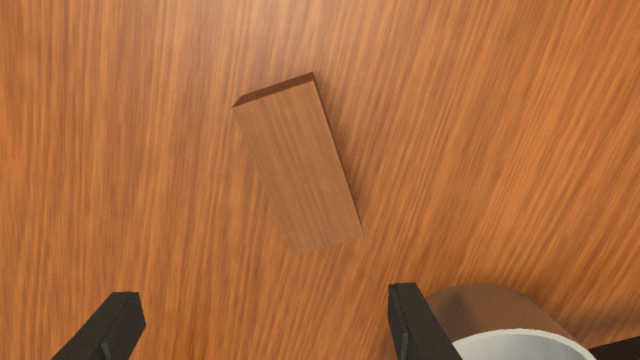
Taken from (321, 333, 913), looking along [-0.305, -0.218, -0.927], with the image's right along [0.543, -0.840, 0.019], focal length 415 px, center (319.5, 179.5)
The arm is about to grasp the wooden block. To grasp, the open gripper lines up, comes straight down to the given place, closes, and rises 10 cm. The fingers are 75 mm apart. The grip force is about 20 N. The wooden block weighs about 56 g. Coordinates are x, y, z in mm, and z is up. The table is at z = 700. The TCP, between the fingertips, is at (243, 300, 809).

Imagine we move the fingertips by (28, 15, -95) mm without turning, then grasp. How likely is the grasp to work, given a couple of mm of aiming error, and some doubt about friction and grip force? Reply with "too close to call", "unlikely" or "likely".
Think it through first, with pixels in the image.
Open fingertips: (210, 127) and (363, 123)
Their height above the table: 14 mm
Way in: clear.
The fingers overlap it by 15 mm from their tips.
Width at the pads: 43 mm
Once gripped, the pads press on it about 15° from head-on.
Weight: about 56 g
Center of mass: (302, 165), 22 mm horizontally from the middle of where it's gripped
The pads can hold that.
Answer: likely

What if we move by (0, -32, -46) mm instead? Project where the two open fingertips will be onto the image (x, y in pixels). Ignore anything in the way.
(253, 269) and (429, 264)

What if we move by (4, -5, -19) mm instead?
(182, 270) and (397, 264)

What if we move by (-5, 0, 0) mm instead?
(136, 319) and (378, 312)

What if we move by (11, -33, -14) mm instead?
(260, 302) and (477, 295)
